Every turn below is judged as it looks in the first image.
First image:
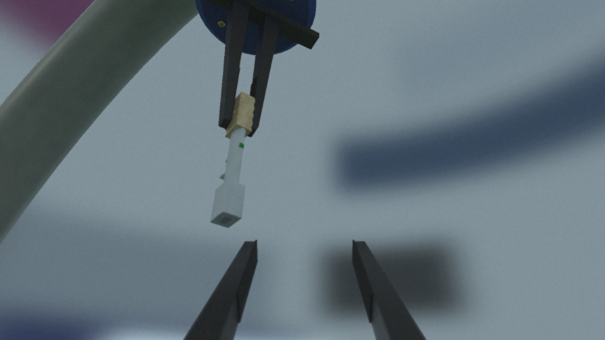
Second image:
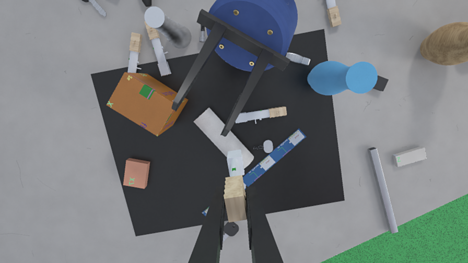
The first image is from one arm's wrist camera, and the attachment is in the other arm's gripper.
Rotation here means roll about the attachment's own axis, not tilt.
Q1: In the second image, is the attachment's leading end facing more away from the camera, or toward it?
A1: Away
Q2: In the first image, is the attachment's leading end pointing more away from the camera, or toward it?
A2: Toward
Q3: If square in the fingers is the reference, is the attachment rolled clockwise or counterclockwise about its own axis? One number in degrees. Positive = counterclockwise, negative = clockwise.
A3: -9
